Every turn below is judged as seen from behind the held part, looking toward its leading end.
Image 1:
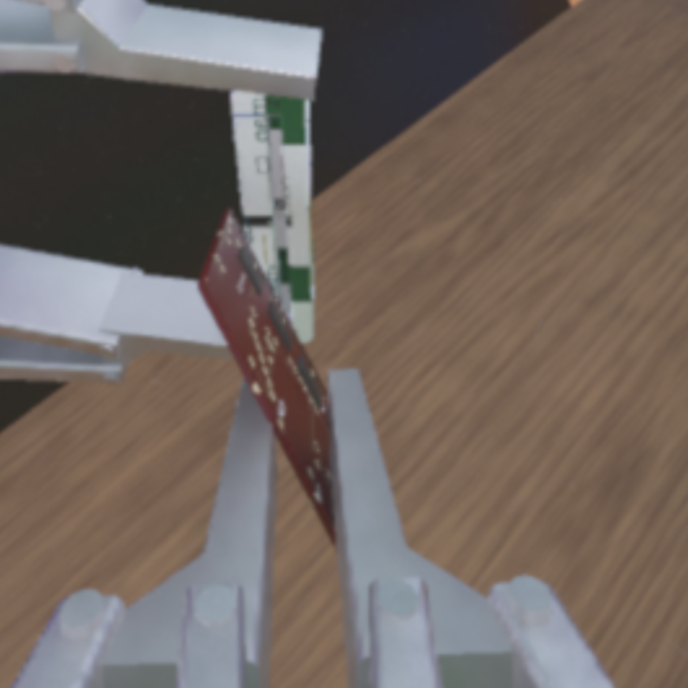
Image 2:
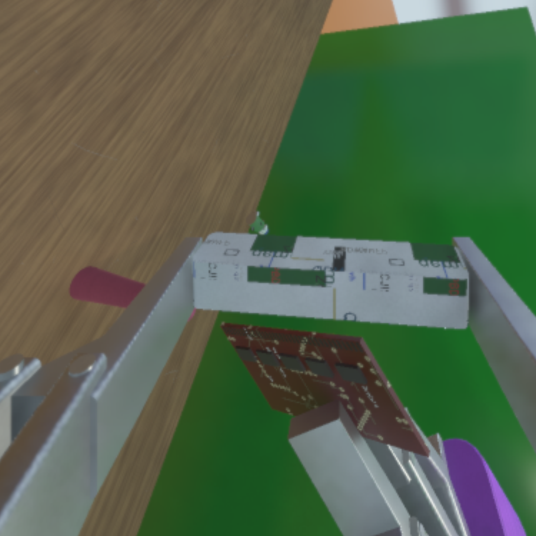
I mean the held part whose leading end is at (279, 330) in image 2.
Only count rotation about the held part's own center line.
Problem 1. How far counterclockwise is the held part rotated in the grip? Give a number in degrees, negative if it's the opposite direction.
26

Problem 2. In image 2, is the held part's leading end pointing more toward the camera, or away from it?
Toward

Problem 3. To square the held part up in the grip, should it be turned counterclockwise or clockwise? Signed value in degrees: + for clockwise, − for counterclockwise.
26
